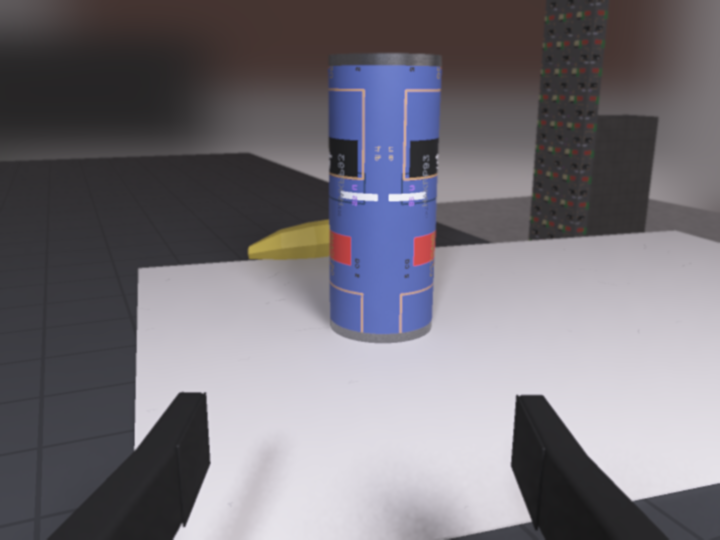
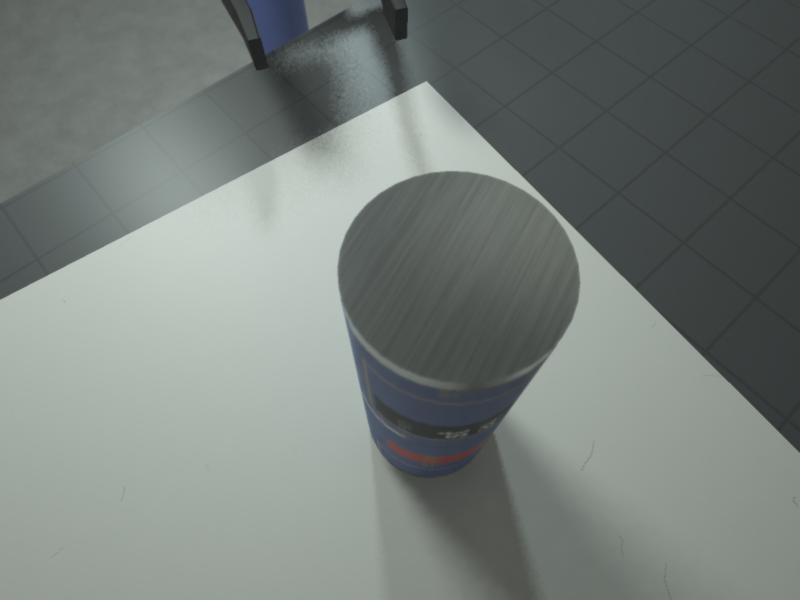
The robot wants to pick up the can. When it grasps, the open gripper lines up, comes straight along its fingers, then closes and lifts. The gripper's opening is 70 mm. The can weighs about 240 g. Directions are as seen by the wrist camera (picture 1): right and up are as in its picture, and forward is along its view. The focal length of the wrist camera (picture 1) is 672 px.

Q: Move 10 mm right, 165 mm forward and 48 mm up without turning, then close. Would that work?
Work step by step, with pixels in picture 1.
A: Open fingertips: (308, 246) and (455, 247)
Their height above the table: 46 mm
Way in: clear.
The fingers overlap it by 7 mm from their tips.
They meet a corner or a slope.
That's too steep for friction to hold.
Answer: No

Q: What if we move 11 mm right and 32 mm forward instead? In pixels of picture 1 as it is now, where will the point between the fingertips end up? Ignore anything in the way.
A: (399, 402)

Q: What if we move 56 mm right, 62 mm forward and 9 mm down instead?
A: (533, 412)
